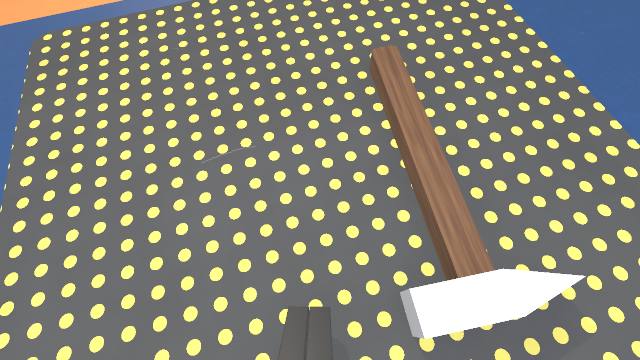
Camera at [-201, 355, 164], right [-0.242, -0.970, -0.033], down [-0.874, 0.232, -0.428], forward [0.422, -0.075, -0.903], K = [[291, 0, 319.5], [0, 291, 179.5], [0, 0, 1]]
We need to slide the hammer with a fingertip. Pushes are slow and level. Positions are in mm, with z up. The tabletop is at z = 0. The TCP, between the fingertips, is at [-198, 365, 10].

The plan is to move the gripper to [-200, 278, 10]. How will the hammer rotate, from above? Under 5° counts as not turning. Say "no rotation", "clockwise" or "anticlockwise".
no rotation

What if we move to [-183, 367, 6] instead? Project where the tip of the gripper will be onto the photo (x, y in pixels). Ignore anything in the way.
[299, 284]

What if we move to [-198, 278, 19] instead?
[486, 266]
